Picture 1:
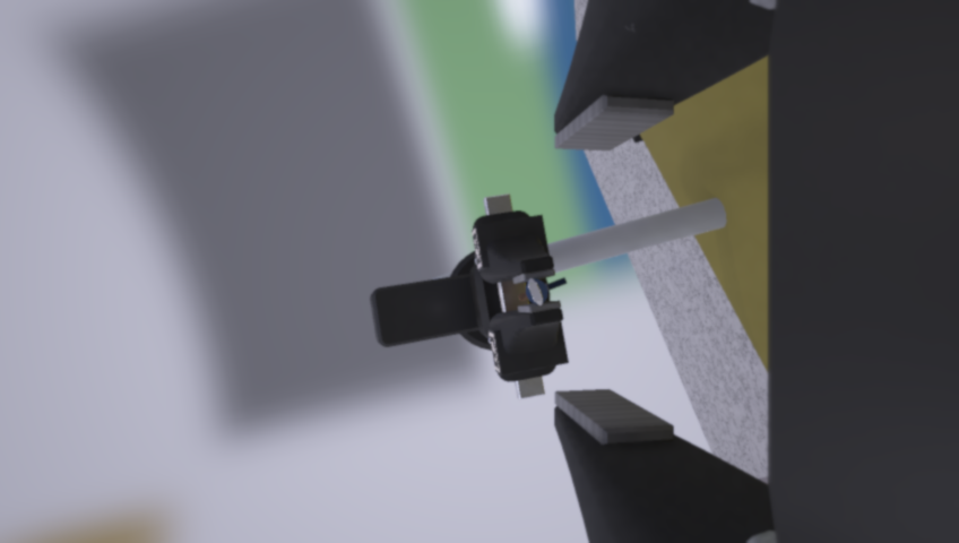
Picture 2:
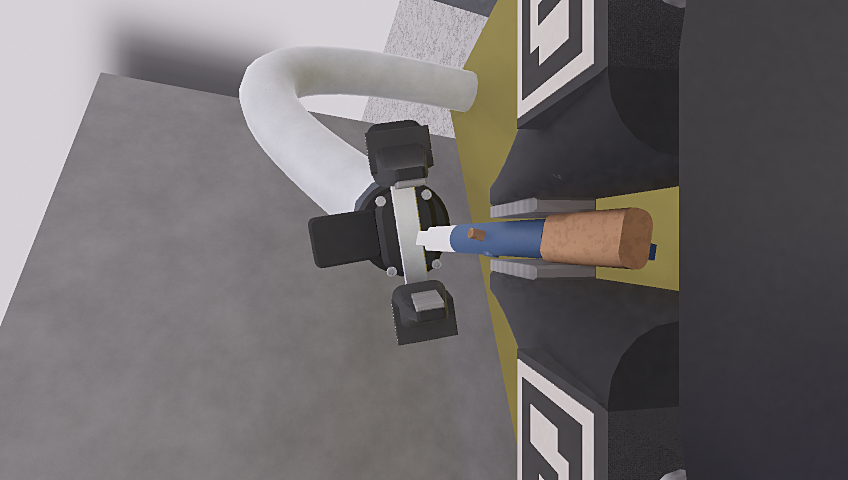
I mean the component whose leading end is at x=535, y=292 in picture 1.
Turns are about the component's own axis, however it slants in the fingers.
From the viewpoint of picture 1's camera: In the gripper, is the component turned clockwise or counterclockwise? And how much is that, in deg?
counterclockwise, 12 degrees
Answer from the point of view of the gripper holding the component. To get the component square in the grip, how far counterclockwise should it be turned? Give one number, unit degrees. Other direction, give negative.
12
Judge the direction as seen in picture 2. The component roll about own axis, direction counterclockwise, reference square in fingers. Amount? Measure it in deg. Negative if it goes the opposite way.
-12
